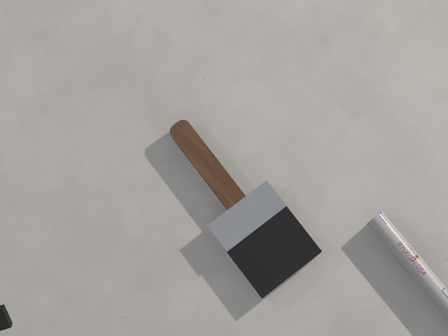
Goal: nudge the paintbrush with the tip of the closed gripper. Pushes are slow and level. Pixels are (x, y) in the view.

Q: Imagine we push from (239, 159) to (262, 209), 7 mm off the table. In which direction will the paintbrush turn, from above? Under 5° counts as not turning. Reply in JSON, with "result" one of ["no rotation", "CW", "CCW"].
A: {"result": "CW"}
